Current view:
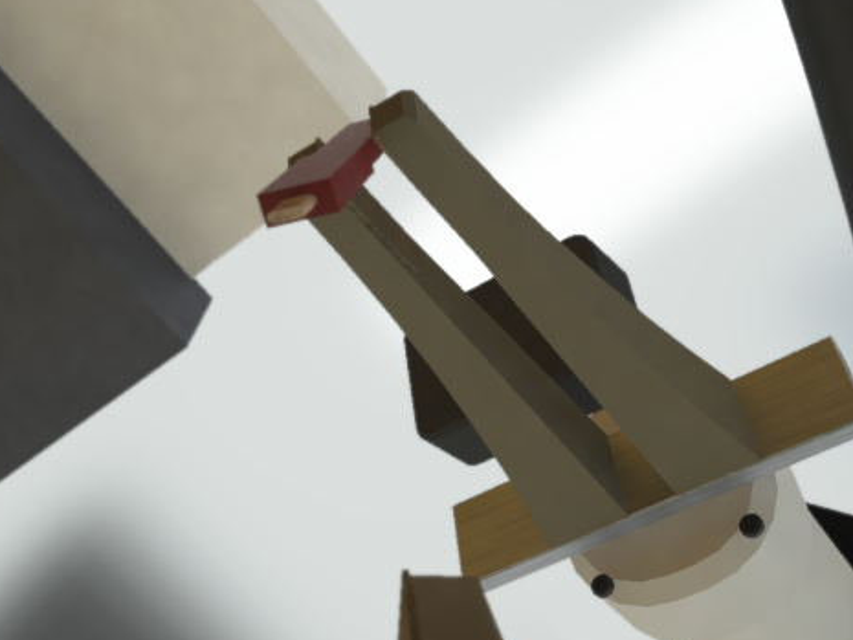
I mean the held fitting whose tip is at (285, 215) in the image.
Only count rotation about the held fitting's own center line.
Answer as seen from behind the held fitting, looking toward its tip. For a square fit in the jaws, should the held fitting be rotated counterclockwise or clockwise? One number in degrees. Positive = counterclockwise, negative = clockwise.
-16
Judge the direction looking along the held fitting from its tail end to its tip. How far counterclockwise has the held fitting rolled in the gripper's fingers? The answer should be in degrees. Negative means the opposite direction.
16
